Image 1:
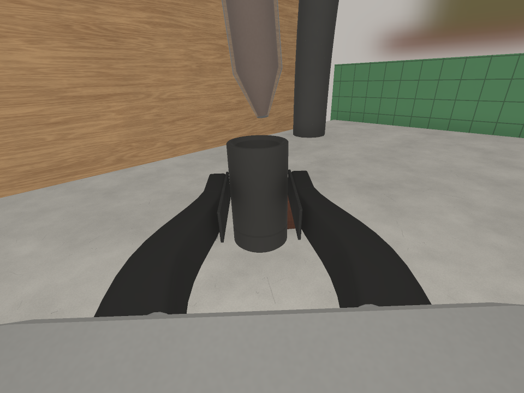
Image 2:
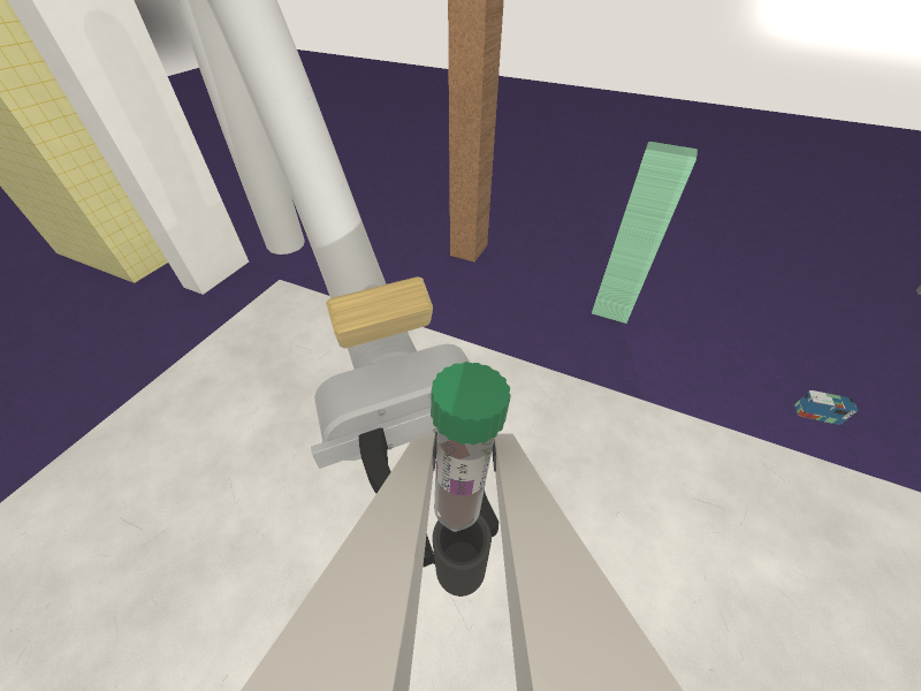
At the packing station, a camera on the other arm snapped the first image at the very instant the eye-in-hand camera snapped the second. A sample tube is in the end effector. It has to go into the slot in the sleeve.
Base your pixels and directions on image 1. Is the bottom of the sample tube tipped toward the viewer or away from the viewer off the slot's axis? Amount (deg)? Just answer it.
Away, 4°
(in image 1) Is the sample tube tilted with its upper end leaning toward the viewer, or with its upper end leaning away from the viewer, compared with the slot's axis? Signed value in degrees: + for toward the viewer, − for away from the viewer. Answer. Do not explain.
+4
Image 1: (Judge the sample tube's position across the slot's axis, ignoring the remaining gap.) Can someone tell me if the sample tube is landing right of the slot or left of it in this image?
It's landing right of it.
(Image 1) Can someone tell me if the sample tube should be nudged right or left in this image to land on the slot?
It should be nudged left.
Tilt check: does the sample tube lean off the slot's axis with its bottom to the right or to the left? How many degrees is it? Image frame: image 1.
Right, 5°
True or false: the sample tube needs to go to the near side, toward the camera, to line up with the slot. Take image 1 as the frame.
False
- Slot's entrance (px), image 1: (257, 141)
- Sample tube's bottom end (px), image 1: (262, 116)
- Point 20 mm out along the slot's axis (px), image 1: (255, 94)
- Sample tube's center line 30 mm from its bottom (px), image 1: (253, 35)
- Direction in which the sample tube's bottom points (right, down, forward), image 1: [0.12, 0.87, 0.48]
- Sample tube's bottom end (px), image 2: (454, 526)
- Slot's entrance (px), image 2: (461, 536)
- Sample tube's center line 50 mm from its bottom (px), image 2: (462, 465)
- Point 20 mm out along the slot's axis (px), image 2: (462, 521)
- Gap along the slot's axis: 11 mm
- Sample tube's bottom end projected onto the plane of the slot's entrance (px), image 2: (454, 534)
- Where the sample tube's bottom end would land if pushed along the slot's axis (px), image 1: (263, 142)
